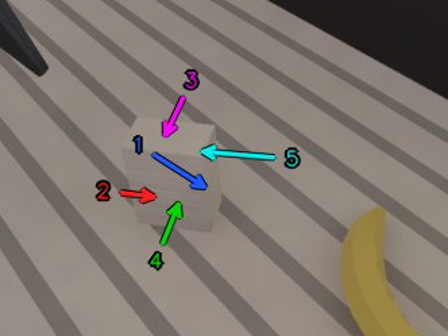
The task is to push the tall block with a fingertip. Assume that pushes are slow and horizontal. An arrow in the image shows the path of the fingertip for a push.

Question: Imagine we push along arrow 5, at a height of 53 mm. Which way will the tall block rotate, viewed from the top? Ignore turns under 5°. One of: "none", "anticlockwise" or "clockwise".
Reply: anticlockwise
